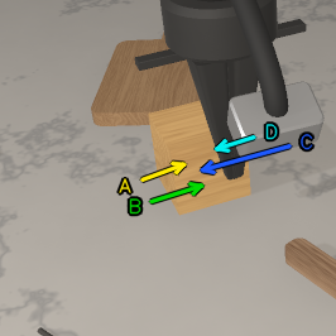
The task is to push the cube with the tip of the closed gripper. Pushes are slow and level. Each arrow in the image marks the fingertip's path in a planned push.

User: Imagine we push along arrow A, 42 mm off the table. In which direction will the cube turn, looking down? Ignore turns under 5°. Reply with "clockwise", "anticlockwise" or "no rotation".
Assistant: anticlockwise

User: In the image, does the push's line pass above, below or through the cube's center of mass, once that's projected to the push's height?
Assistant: Below it

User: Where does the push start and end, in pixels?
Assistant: From (142, 179) to (183, 164)
